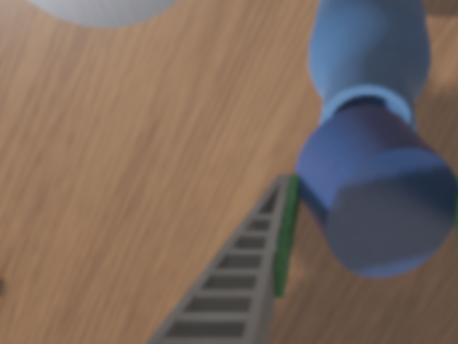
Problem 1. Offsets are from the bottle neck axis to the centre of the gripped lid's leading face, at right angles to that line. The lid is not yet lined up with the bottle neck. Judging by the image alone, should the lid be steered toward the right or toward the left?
Toward the right
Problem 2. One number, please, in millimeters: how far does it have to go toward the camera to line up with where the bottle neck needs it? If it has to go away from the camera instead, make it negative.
-5.2 mm
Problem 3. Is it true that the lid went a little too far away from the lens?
No
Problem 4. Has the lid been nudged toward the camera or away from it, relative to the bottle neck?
Toward it
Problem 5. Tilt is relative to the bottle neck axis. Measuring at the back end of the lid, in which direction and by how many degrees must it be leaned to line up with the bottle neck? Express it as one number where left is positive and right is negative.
+22°
